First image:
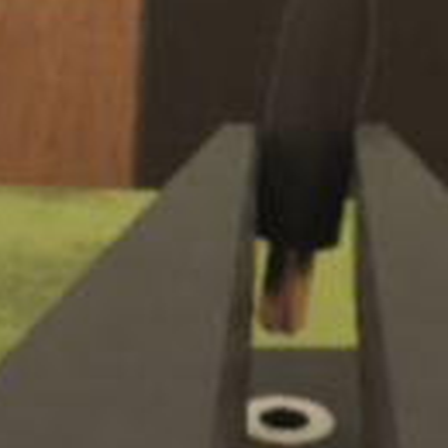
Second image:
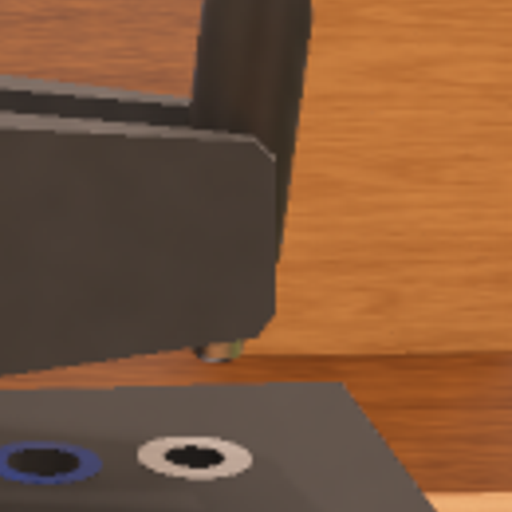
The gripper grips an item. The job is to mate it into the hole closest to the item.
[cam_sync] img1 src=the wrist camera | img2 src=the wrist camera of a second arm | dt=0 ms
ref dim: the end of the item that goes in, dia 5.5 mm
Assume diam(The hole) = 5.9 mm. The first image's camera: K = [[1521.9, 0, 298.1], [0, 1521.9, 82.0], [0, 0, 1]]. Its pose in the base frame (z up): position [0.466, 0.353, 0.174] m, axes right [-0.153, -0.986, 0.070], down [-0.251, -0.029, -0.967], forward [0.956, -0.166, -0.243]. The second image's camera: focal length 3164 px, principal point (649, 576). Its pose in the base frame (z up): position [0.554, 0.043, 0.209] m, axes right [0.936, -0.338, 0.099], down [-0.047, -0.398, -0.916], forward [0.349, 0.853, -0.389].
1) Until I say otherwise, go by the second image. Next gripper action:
Tilt the item's top 4° left and 5° away from the camera, pivoting on its leading end. Move the item 1.4 mm left and 1.4 mm towards the camera. Then guide it straight in.
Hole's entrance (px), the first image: (284, 419)
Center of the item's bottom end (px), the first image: (278, 329)
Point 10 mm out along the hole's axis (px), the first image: (290, 337)
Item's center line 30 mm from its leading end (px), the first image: (322, 69)
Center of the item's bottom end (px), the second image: (213, 354)
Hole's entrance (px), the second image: (194, 457)
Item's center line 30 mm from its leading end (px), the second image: (251, 59)
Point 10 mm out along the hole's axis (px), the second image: (199, 360)
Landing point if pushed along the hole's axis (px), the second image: (209, 452)
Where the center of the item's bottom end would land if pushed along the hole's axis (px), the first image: (272, 412)

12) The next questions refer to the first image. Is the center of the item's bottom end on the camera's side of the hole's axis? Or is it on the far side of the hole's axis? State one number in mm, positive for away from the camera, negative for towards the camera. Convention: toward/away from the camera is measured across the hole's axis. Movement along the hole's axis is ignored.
1.4

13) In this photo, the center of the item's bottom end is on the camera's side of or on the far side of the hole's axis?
Far side
